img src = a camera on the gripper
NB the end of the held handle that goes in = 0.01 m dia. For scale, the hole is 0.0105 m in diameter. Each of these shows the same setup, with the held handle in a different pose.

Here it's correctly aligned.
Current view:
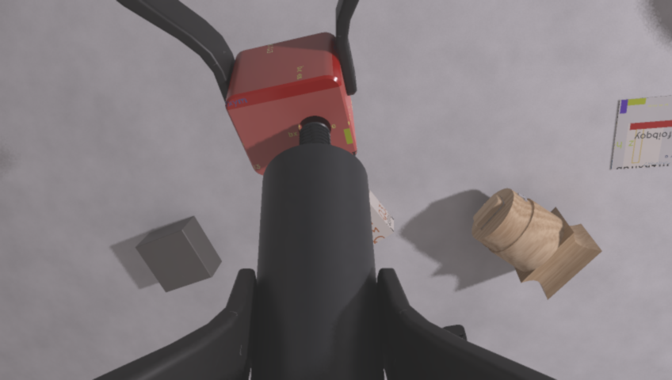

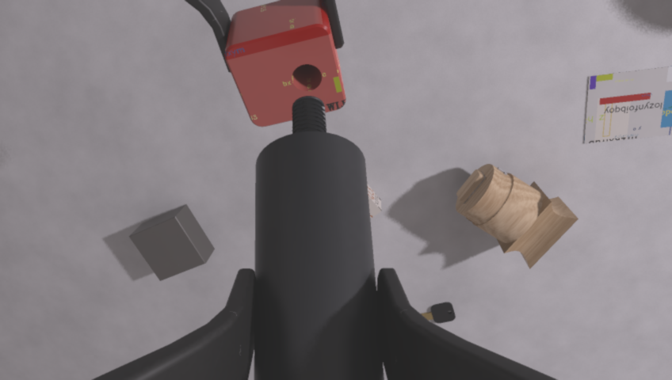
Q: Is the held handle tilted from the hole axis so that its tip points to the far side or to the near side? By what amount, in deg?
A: Near side, 11°

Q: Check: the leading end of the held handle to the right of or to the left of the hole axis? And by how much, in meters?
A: Left, 0.0002 m

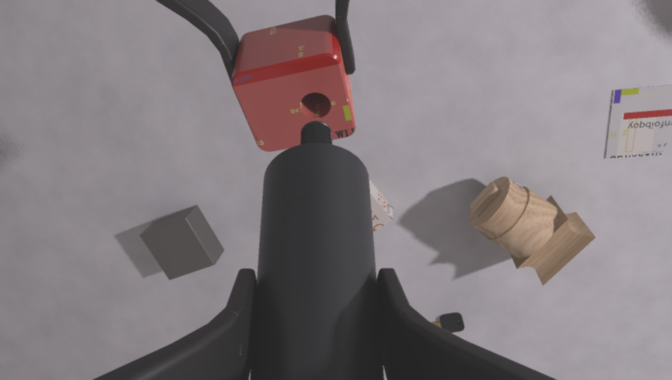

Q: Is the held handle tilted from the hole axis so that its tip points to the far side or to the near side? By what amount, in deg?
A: 0°

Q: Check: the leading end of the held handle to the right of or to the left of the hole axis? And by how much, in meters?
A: Right, 0.0002 m
